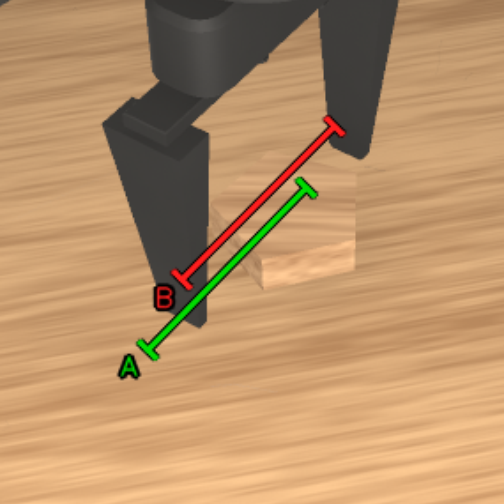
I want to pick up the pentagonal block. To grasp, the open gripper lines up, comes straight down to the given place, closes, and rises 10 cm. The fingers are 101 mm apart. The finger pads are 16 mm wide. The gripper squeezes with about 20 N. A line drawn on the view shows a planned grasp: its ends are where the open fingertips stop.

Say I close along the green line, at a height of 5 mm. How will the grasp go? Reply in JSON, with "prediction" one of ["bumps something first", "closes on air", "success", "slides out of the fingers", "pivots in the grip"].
{"prediction": "bumps something first"}
